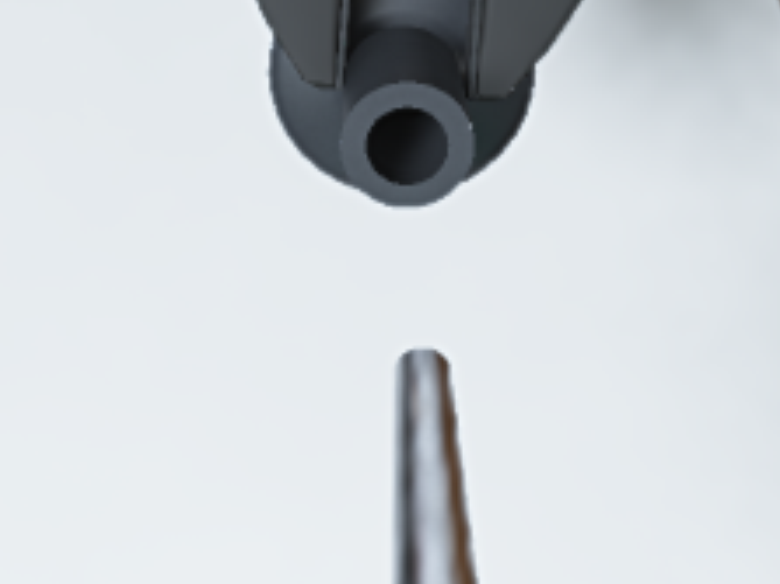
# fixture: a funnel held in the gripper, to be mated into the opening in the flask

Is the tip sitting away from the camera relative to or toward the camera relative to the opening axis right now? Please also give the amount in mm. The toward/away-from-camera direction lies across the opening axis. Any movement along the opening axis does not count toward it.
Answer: Away, 5.5 mm
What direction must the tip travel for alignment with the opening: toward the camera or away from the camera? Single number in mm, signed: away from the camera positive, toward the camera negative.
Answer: -5.5
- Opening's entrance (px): (407, 146)
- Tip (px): (422, 373)
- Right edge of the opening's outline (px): (448, 143)
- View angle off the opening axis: 21°
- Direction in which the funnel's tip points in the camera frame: [0.00, -0.30, 0.95]
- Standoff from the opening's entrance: 50.3 mm
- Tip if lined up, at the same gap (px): (419, 324)
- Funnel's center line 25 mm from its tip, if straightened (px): (432, 522)
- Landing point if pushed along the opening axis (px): (409, 184)
